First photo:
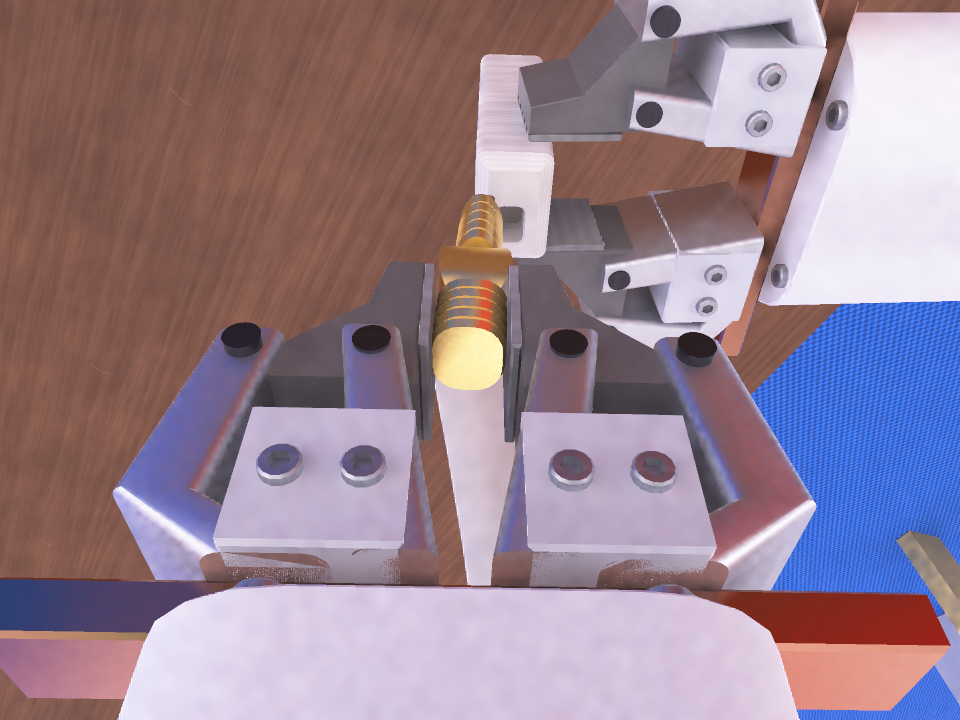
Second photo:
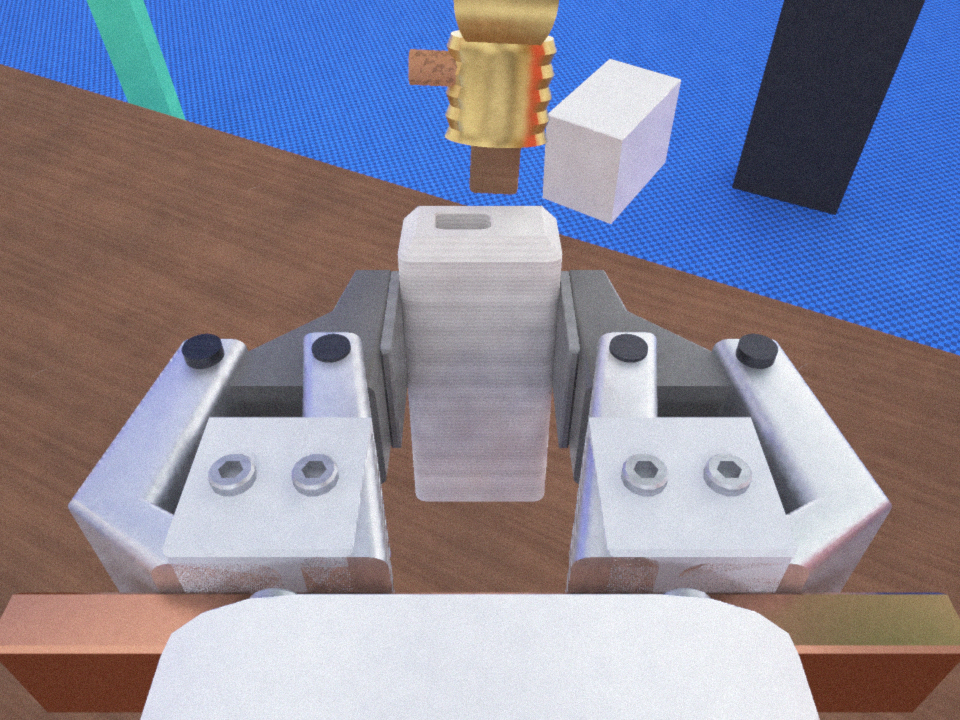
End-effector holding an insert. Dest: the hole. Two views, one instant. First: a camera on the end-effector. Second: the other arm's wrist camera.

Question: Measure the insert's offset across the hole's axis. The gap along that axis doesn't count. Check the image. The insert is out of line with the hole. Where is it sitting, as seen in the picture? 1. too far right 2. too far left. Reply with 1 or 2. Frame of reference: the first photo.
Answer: 2
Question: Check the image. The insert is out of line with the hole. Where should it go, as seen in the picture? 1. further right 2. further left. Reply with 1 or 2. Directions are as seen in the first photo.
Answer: 1
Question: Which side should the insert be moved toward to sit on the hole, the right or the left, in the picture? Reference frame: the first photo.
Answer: right
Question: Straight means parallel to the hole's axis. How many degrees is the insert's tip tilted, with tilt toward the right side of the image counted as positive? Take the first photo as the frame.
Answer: 2°
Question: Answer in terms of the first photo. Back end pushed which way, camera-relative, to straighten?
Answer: Away from the camera.
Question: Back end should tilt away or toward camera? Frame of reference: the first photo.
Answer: away
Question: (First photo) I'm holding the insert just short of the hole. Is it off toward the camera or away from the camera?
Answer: It's off toward the camera.
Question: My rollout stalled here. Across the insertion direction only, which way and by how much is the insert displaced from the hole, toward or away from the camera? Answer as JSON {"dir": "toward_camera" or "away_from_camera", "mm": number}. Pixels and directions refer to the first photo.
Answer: {"dir": "toward_camera", "mm": 4.4}
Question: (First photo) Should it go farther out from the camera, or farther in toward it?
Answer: Farther out from the camera, 4.4 mm.
